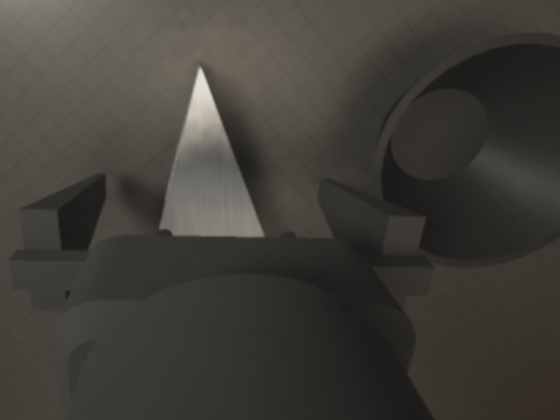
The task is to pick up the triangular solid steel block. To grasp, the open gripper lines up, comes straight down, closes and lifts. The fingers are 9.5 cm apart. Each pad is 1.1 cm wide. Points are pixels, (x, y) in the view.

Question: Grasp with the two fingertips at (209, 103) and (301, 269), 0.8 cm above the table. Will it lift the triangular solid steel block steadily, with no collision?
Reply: No
